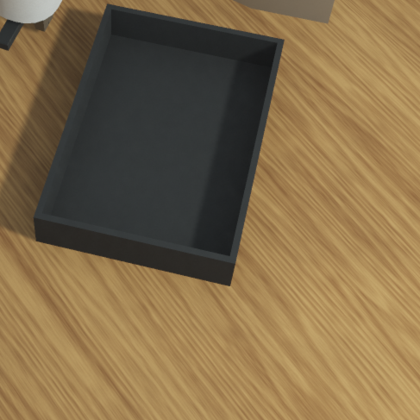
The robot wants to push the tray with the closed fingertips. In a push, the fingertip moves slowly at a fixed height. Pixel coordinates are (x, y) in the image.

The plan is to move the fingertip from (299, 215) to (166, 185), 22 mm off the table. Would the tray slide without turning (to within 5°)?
No.
